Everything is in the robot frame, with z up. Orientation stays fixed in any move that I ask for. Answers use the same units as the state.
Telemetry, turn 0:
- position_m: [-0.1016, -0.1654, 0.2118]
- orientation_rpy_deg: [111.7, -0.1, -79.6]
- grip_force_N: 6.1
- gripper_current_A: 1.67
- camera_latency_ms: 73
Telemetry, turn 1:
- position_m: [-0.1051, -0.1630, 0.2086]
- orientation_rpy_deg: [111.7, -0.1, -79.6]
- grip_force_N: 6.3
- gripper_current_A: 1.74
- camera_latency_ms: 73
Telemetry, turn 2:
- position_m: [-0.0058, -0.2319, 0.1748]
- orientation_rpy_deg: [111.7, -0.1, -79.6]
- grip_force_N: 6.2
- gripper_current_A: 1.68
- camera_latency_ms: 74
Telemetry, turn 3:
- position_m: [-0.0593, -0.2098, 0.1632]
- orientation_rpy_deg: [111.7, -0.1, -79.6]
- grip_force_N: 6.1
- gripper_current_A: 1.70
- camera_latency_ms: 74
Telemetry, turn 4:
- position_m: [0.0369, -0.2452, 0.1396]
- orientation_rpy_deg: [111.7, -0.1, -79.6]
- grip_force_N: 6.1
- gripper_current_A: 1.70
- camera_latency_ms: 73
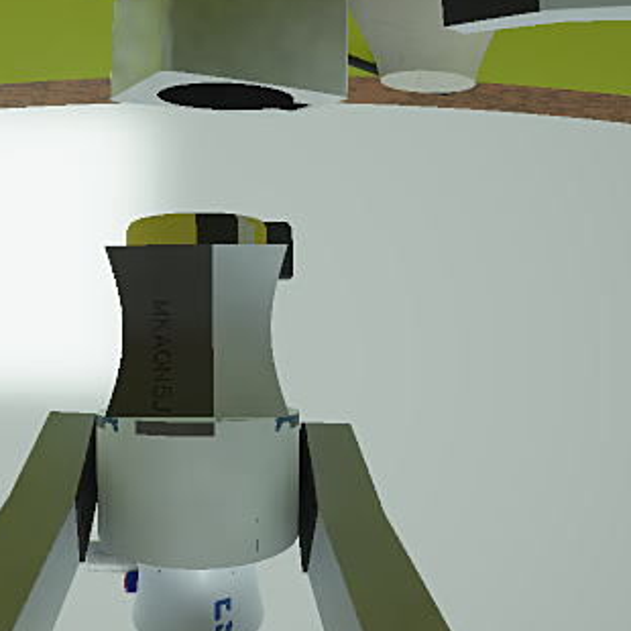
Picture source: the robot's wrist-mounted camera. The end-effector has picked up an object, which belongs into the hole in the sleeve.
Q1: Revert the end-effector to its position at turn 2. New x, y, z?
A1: [-0.0058, -0.2319, 0.1748]
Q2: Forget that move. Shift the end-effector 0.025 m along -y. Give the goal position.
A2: [0.0369, -0.2702, 0.1396]
